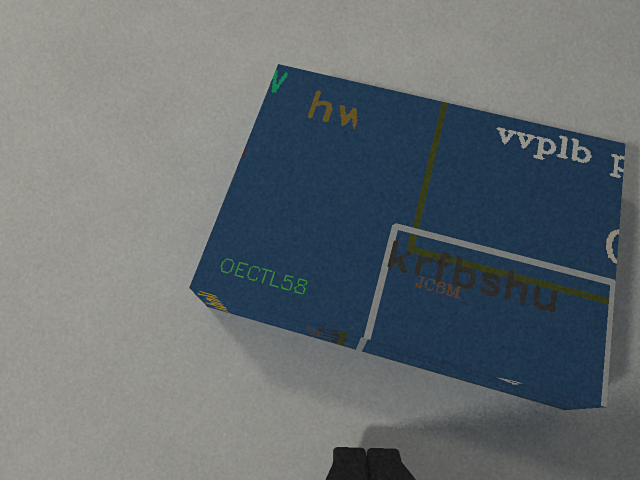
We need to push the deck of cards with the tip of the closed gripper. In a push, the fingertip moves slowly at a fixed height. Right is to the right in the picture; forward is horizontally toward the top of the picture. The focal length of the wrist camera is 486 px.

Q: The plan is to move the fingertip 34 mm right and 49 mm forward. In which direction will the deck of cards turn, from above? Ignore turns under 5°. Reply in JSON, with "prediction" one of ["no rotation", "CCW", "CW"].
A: {"prediction": "CCW"}

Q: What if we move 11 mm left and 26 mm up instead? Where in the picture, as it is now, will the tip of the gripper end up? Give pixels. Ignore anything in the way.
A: (316, 477)

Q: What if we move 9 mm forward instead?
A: (364, 426)
